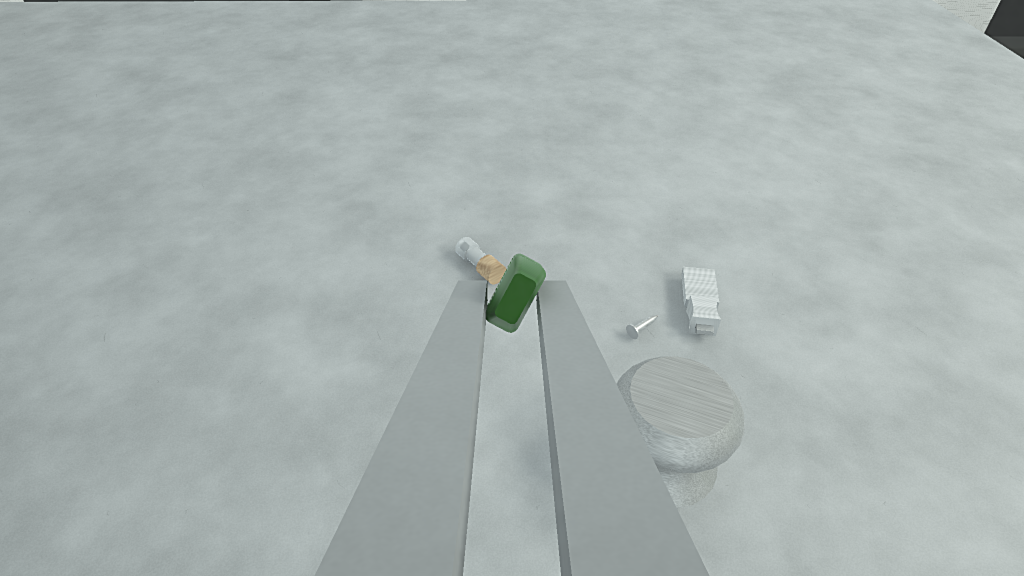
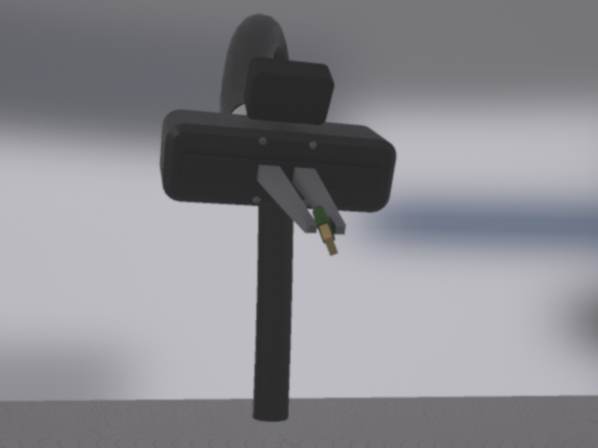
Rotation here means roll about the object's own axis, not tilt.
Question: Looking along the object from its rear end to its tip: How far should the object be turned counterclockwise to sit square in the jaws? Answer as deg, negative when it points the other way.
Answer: 28

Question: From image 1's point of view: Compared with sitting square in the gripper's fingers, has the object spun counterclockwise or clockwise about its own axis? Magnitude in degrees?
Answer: Clockwise, 28 degrees
